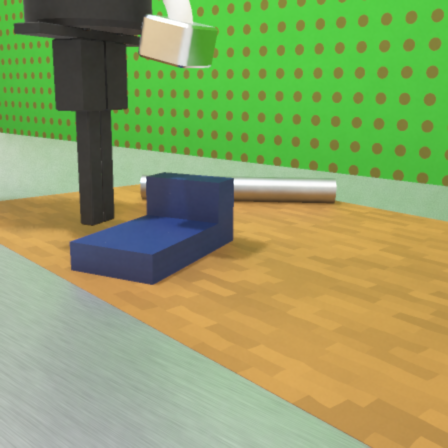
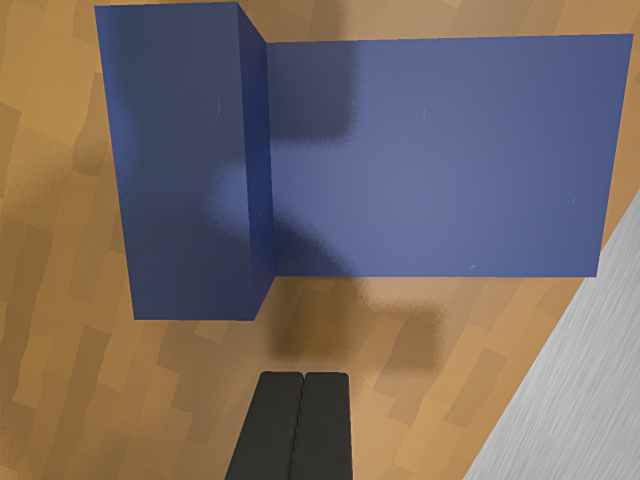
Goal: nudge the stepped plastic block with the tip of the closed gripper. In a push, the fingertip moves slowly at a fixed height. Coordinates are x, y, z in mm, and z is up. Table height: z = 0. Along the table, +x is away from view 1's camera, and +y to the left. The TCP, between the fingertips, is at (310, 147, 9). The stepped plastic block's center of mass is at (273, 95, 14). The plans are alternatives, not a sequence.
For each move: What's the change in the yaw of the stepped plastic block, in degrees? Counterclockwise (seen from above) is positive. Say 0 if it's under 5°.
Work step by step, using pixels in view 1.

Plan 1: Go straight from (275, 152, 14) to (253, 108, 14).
Center of mass: (168, 228)
Path: (79, 226) to (142, 235)
Looking along the push, its line passes 24 mm right of the center of mass.
Pushing on the right turns it counterclockwise.
Answer: 24

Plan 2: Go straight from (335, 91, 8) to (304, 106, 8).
Center of mass: (168, 228)
Path: (181, 216) to (156, 226)
Looking along the push, its line passes 23 mm right of the center of mass.
Pushing on the right turns it counterclockwise.
Answer: 16

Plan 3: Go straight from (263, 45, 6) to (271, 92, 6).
Center of mass: (168, 228)
Path: (248, 245) to (173, 241)
Looking along the push, its line passes 1 mm left of the center of mass.
That leaves almost no lever to turn it.
Answer: 0

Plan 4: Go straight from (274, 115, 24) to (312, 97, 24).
Center of mass: (168, 228)
Path: (136, 212) to (170, 201)
Looking along the push, its line passes 19 mm left of the center of mass.
Pushing on the left turns it clockwise.
Answer: -18

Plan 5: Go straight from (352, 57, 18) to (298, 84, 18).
Center of mass: (168, 228)
Path: (229, 198) to (189, 213)
Looking along the push, its line passes 1 mm right of the center of mass.
That leaves almost no lever to turn it.
Answer: 0

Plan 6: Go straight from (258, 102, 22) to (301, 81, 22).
Center of mass: (168, 228)
Path: (154, 220) to (192, 206)
The line of the push goes through the center of mass.
That leaves almost no lever to turn it.
Answer: 0
